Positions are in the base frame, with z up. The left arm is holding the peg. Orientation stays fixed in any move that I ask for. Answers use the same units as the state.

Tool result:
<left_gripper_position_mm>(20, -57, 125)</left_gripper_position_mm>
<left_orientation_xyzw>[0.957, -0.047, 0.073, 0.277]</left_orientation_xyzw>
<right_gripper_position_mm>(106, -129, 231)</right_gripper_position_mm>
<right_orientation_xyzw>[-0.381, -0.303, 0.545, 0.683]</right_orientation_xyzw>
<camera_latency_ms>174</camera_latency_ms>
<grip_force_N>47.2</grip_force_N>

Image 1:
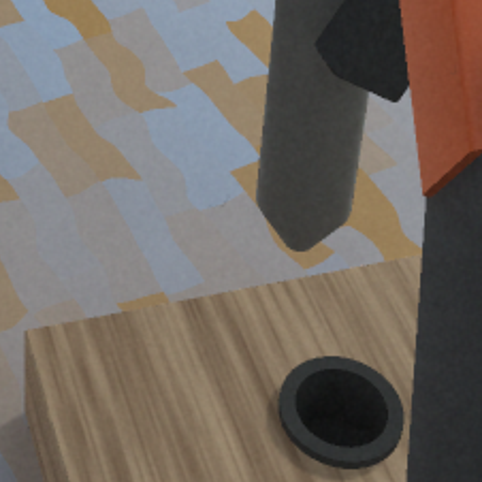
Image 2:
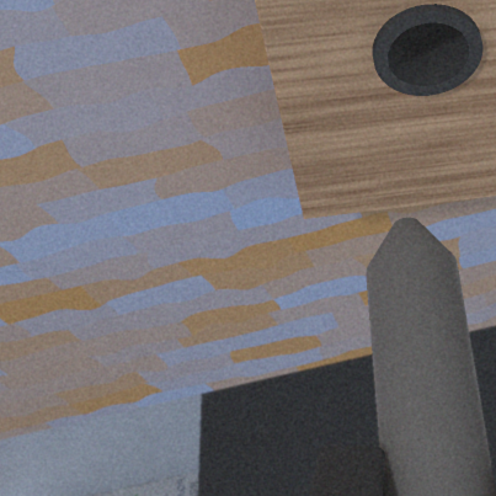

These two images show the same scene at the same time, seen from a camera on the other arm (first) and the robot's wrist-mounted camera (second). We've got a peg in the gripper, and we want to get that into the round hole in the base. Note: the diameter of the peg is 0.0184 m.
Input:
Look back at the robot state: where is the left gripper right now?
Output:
(20, -57, 125)
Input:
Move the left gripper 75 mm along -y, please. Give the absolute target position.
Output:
(20, -132, 125)
